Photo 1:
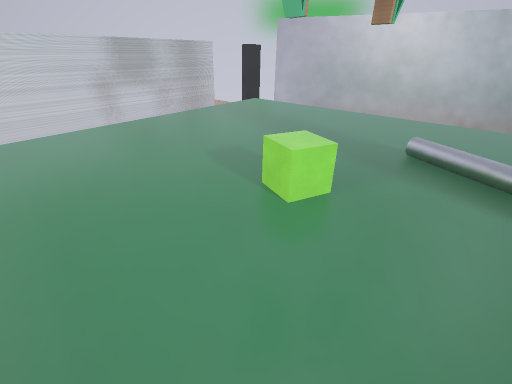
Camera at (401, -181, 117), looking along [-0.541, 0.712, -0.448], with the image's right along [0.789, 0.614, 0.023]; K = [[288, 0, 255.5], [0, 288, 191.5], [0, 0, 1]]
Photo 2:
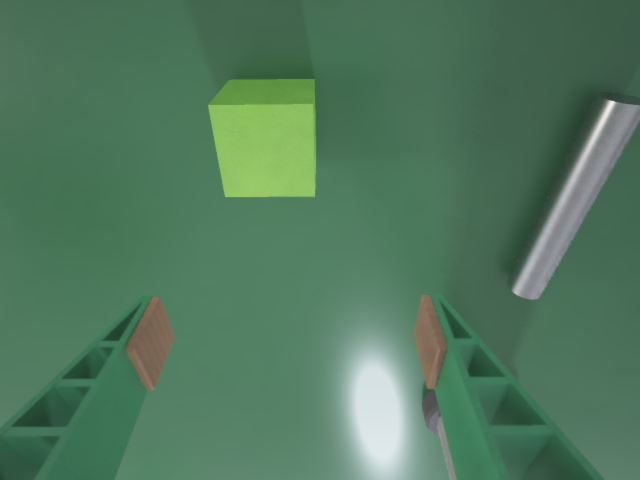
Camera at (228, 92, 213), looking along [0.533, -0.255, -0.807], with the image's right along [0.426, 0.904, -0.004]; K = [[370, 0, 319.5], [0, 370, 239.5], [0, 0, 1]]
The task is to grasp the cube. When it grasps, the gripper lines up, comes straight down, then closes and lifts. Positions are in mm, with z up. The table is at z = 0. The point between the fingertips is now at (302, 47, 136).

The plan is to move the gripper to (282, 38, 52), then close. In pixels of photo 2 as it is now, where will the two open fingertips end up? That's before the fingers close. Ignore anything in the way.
(185, 161) and (348, 159)

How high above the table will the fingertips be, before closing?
52 mm

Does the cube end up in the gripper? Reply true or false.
false

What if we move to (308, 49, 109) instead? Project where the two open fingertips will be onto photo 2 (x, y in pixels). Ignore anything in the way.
(205, 272) and (410, 270)

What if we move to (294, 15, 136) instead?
(71, 330) and (311, 328)
